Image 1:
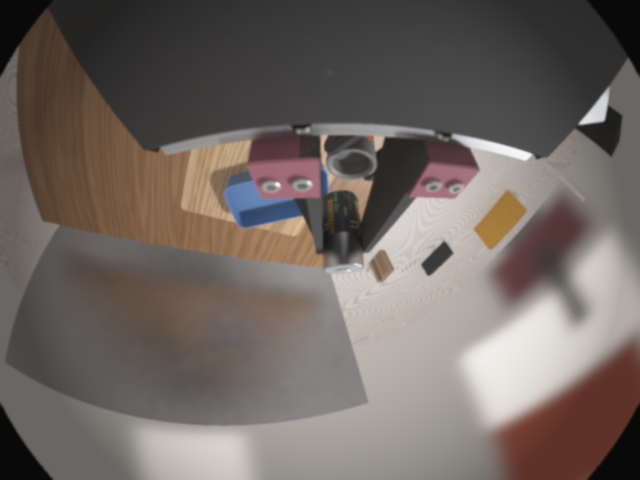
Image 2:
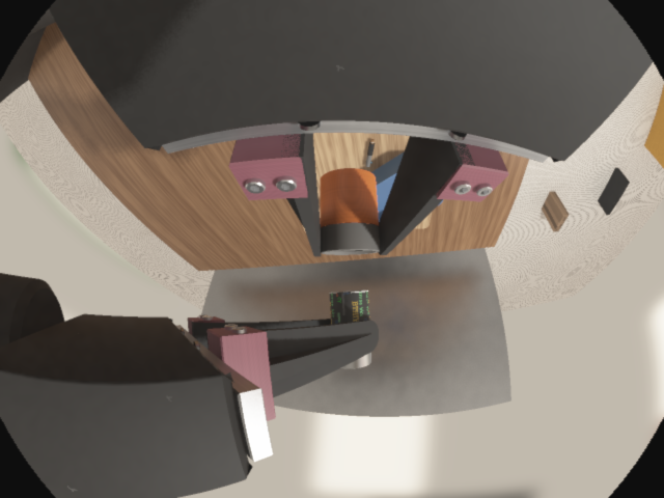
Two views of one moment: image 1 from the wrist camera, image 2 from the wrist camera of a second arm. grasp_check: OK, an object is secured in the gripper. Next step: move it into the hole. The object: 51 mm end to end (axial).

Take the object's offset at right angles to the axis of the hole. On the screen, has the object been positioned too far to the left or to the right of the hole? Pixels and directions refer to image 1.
It has been positioned too far to the left.
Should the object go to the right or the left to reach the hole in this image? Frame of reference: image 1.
The right
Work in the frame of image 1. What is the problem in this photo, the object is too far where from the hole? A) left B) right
A
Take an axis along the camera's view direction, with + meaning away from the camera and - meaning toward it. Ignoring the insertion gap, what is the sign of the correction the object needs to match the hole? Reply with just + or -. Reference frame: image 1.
-
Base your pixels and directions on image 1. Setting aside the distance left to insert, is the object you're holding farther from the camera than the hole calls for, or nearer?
Farther
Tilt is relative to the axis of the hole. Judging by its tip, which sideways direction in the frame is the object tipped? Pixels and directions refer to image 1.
Left
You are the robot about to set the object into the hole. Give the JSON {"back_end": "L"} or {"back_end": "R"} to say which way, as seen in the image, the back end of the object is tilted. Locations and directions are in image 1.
{"back_end": "R"}
